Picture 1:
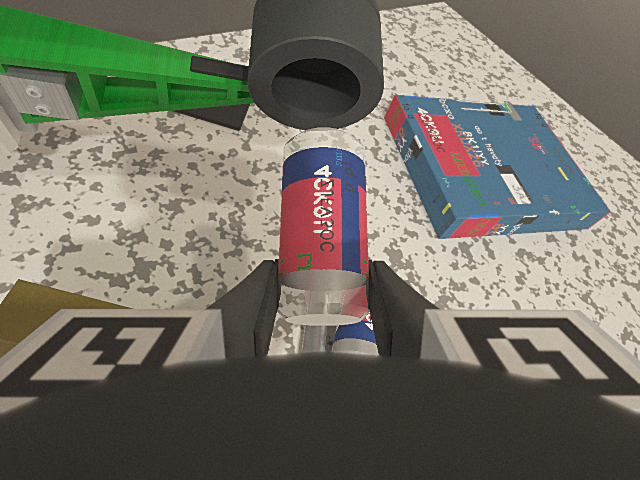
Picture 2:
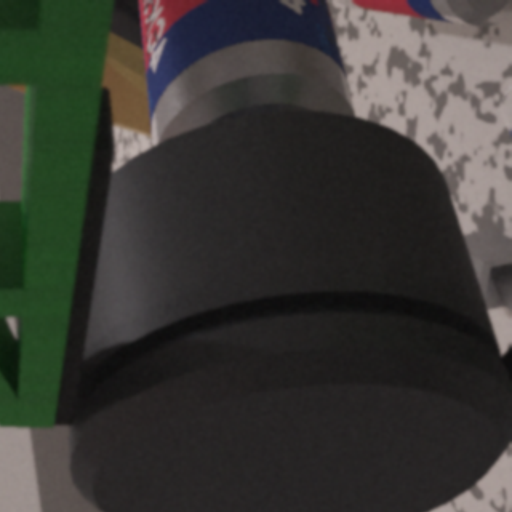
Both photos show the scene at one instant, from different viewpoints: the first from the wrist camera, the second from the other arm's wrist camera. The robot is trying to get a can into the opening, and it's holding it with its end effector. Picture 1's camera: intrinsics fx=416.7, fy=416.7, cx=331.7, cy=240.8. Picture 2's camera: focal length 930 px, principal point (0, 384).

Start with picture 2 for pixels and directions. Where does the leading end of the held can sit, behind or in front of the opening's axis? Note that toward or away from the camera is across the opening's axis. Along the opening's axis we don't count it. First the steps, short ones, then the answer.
Picture 2: leading end at (256, 164), opening at (247, 248)
Picture 1: leading end at (324, 146), opening at (316, 91)
Let g be the gap along the axis, d the offset away from picture 2's camera, and s the offset to the right in picture 2
s ≈ 2.3 mm
In picture 2 it looks 8.5 mm out along the axis: 0.8 g - 0.6 d + 0.01 s = 8.5
In picture 1 it looks 13.5 mm out along the axis: 0.77 g + 0.36 d + 0.53 s = 13.5
Solving: g = 13.9 mm, d = 4.4 mm
Answer: behind
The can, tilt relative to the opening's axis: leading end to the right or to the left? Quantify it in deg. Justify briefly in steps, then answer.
Leading end at (256, 164)
20 mm back along its center line: (234, 38)
If it were straight, that would be at (232, 37)
The difference has a component of 2.1 px to the right
At about 8.95 px/mm, that's 2.1 / 8.95 = 0.2 mm
Its rear end leans asin(0.2 / 20) = 1° that way, so its leading end points to the left
Answer: left, 1 degree
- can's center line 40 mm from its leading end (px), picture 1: (323, 296)
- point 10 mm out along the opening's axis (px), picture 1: (315, 123)
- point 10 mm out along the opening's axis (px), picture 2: (233, 170)
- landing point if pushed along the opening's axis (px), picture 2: (276, 269)
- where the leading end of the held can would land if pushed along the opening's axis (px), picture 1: (324, 103)
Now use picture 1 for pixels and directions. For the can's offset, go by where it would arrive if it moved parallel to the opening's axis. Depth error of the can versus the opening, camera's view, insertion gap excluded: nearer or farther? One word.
farther
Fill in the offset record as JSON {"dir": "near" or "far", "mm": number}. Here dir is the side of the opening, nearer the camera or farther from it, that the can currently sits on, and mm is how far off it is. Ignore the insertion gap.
{"dir": "far", "mm": 4.4}
